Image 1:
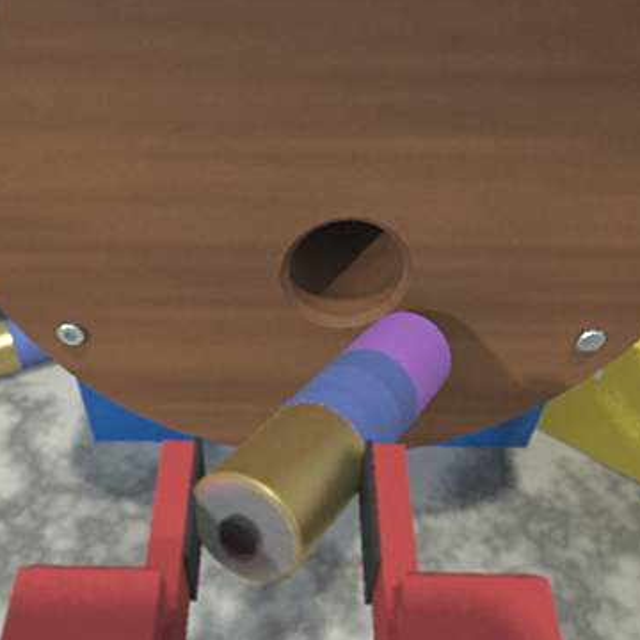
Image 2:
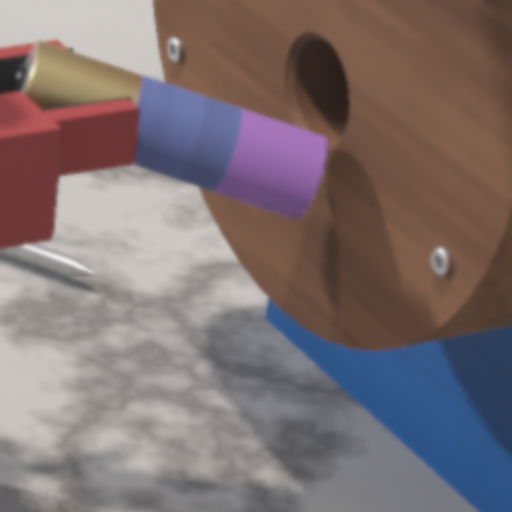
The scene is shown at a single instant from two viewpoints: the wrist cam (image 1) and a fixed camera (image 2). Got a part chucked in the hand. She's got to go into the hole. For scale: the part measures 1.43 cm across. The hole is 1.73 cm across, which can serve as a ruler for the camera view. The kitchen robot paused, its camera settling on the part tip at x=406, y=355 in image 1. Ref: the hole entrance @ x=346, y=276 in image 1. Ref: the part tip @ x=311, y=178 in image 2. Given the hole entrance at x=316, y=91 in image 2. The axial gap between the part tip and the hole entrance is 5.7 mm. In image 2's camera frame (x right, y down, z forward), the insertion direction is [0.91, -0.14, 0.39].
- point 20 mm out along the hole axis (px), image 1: x=351, y=371
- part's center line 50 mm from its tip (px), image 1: x=242, y=531
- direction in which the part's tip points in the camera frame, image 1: [0.49, -0.52, 0.70]
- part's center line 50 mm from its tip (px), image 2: x=22, y=81
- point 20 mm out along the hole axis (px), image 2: x=211, y=107
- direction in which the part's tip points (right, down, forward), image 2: [0.95, 0.32, 0.07]
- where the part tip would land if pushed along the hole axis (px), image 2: x=341, y=173
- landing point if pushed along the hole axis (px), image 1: x=403, y=331

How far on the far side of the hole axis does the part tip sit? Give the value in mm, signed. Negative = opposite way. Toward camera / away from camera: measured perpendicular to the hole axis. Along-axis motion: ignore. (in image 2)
-3.5

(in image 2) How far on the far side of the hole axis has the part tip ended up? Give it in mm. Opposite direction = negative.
-3.5

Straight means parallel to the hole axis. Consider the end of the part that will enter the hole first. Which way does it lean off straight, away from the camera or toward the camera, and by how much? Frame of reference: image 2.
Toward the camera, 18°

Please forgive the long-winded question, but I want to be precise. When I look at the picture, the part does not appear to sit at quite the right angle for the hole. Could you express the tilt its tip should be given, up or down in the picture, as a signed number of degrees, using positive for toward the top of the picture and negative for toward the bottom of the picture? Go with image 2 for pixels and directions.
+28°

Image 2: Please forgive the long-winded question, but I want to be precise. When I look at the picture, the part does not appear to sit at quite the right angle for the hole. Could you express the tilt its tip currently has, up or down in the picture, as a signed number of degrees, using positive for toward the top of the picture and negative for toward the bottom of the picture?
-28°

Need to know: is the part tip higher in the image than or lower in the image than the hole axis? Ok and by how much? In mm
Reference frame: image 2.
lower, 14.0 mm

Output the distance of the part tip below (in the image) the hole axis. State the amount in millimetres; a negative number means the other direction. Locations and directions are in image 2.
14.0

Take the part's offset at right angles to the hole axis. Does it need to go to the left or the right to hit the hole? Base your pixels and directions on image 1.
left
